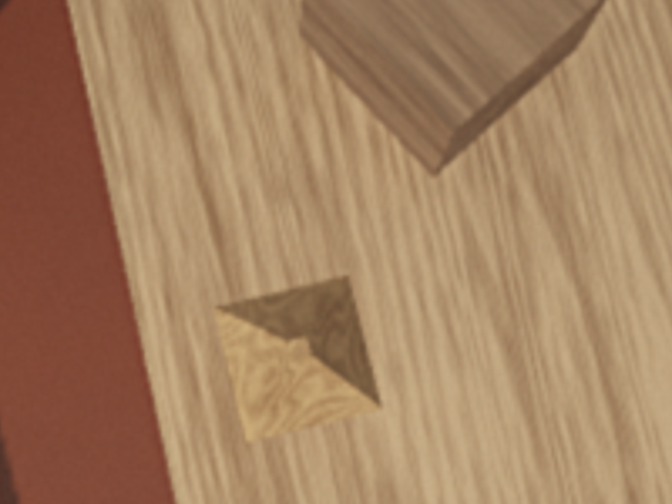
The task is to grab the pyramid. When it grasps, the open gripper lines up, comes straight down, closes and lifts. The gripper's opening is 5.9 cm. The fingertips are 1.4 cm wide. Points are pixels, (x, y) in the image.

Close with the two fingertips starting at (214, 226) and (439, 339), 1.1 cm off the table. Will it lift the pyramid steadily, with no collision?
No.
